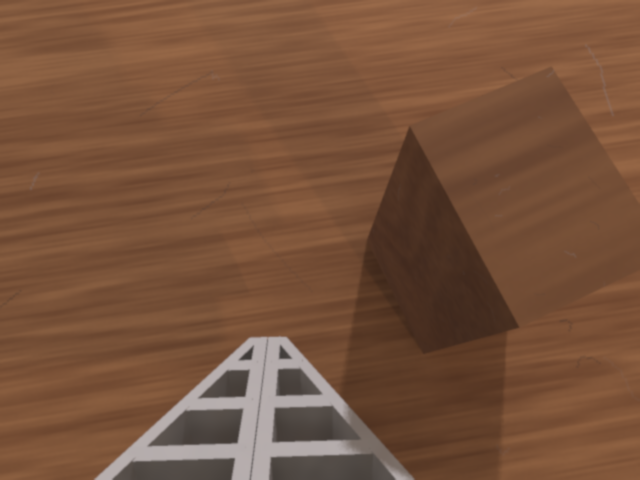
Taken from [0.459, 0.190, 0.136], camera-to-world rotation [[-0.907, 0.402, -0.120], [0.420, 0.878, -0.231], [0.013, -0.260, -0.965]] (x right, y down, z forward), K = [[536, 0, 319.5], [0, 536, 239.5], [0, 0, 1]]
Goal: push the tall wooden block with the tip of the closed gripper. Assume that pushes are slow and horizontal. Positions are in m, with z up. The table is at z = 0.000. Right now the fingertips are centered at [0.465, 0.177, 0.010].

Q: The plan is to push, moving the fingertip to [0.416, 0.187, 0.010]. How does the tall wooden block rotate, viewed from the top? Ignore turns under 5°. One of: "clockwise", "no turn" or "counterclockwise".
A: counterclockwise
